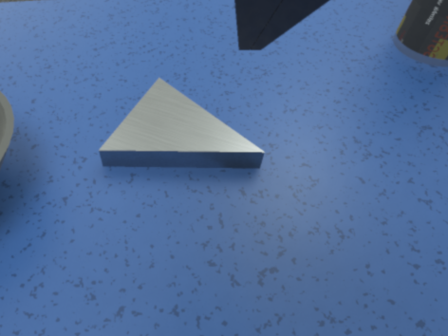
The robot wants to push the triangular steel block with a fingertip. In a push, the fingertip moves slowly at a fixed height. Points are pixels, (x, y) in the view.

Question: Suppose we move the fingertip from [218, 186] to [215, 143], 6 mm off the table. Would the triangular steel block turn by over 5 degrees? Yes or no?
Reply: Yes

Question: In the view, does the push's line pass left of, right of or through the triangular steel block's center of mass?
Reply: Right of it

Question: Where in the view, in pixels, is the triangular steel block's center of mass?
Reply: [172, 131]

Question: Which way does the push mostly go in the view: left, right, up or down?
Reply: up
